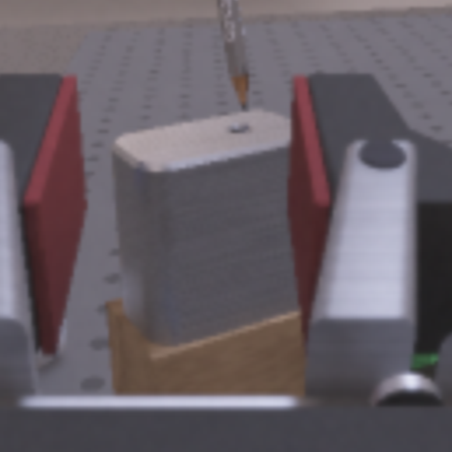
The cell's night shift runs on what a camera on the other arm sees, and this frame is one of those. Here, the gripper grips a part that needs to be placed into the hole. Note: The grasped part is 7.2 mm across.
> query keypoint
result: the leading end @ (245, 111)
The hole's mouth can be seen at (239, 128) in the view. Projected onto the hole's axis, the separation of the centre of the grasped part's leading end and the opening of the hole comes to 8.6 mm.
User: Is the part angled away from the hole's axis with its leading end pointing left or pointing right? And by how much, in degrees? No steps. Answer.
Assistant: Right, 6.7°

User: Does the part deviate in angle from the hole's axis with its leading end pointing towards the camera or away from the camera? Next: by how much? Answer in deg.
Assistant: Towards, 9.5°

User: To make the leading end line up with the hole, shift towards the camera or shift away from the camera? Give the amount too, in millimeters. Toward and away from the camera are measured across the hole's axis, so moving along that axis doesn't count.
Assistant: Hard to tell from this view: somewhere between 2.0 mm towards and 15.0 mm away. I'd look again from closer, or from another side.
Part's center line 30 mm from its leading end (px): (230, 16)
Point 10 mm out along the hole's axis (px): (238, 99)
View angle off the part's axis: 83.1°
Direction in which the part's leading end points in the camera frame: [0.16, 0.98, 0.11]
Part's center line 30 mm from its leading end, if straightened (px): (241, 17)
